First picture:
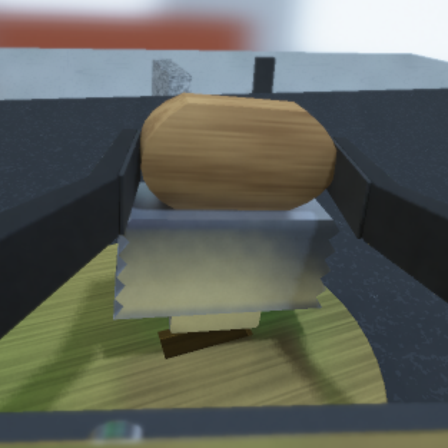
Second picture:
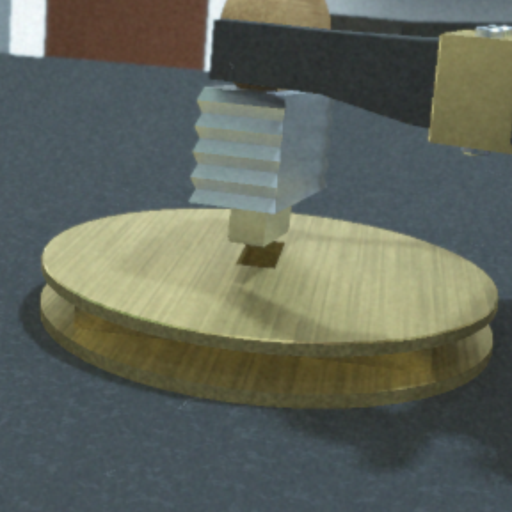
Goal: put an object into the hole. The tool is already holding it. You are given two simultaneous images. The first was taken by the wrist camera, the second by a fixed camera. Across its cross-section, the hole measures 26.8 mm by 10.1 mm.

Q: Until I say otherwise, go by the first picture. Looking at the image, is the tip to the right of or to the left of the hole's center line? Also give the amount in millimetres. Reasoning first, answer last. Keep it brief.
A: Tip at x=211, y=318, hole at x=205, y=333
Gap along the axis ≈ 3.7 mm
Pushed straight in, it lands at x=211, y=328
Its miss has a component of 5.3 px to the right
Scale that way ≈ 3.32 px/mm
Offset = 5.3 / 3.32 = 1.6 mm
So: 1.6 mm right
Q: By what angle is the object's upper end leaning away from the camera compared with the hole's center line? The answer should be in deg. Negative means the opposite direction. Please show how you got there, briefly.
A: If it were straight, the object would be seen about 47° from end-on
It's seen about 49° from end-on
Its upper end leans 49 - 47 = 2° further from the camera, so its tip points nearer to the camera
So: 2
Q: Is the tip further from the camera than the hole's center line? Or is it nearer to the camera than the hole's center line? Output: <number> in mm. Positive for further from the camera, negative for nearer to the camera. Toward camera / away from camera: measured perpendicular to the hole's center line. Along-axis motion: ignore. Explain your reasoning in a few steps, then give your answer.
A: The first picture: tip at x=211, y=318, hole at x=205, y=333
The second picture: tip at x=259, y=237, hole at x=261, y=252
Let g be the gap along the axis, d the offset away from the first picture's camera, and s the offset to the right in the first picture
s ≈ 1.6 mm
In the first picture it looks 3.9 mm out along the axis: 0.71 g + 0.7 d - 0.01 s = 3.9
In the second picture it looks -0.9 mm across the axis (right is positive): -0.89 d + 0.46 s = -0.9
Solving: g = 3.7 mm, d = 1.8 mm
So: 1.8
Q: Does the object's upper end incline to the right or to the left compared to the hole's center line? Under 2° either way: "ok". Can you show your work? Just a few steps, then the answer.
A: Tip at x=211, y=318
50 mm back along its center line: x=235, y=165
If it were straight, that would be at x=222, y=166
The difference has a component of 13.4 px to the right
At about 3.72 px/mm, that's 13.4 / 3.72 = 3.6 mm
Its upper end leans asin(3.6 / 50) = 4° that way, so its tip points to the left
So: right
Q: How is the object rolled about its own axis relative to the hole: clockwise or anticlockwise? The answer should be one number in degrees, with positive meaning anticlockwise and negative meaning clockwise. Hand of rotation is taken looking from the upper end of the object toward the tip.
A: -9
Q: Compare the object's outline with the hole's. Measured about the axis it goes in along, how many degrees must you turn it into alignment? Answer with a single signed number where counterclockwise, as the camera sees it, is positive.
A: +9 degrees
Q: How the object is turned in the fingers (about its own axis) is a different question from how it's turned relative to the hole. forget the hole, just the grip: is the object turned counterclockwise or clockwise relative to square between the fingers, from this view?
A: counterclockwise
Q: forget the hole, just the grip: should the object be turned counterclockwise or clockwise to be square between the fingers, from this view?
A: clockwise
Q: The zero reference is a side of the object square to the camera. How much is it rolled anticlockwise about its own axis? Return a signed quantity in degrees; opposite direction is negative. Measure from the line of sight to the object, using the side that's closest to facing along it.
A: 17
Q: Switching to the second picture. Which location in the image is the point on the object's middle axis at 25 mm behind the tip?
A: x=267, y=143
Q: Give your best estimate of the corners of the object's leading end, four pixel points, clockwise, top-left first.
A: x=229, y=241, x=255, y=227, x=287, y=232, x=263, y=246
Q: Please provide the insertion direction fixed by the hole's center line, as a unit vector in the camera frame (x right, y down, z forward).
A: [-0.06, 0.97, 0.21]
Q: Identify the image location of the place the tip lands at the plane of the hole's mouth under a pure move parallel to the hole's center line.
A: x=258, y=250
